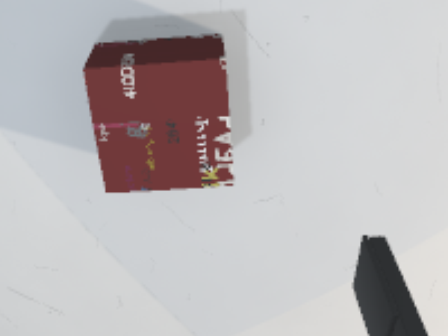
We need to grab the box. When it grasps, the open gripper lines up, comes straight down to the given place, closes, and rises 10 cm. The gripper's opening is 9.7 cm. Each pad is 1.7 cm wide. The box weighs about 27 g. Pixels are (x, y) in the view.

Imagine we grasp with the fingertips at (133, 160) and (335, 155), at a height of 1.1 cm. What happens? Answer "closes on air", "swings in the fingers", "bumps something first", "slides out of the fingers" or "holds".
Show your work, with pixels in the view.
Way in: a finger hits the box at (130, 191).
Answer: bumps something first
